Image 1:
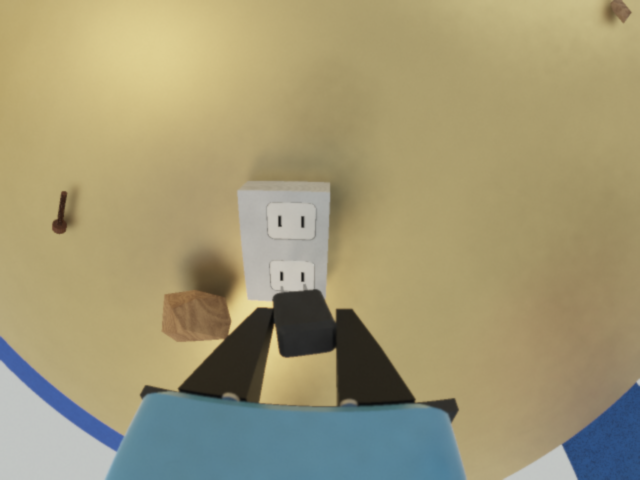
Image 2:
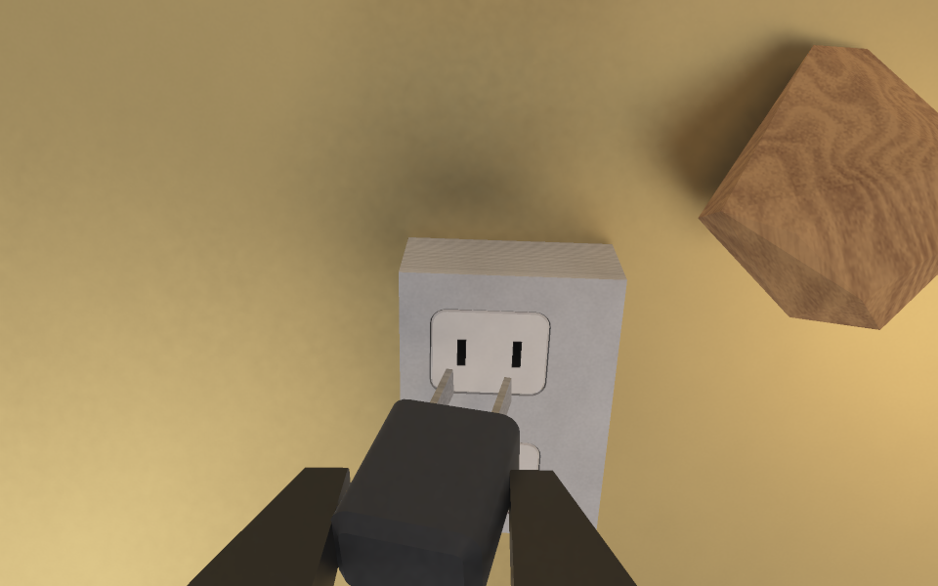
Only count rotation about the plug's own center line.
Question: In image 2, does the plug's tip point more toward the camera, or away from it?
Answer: Away
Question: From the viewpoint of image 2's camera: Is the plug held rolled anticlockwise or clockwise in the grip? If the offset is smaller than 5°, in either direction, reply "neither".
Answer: neither
